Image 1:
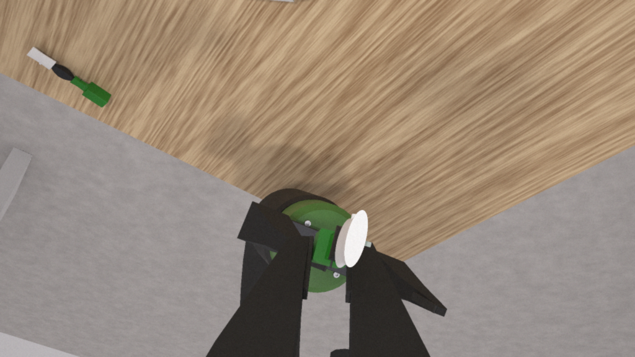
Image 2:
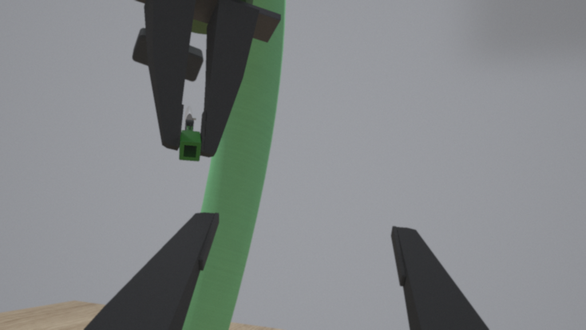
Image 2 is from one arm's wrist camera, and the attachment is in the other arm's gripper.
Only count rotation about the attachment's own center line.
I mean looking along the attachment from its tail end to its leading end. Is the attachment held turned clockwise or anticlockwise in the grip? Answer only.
Clockwise

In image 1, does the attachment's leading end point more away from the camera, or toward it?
Away

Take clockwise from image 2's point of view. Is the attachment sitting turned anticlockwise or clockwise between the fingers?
Anticlockwise

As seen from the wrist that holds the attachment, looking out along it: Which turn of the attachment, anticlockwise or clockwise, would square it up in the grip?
Anticlockwise

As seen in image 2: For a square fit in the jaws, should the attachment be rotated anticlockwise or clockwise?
Clockwise
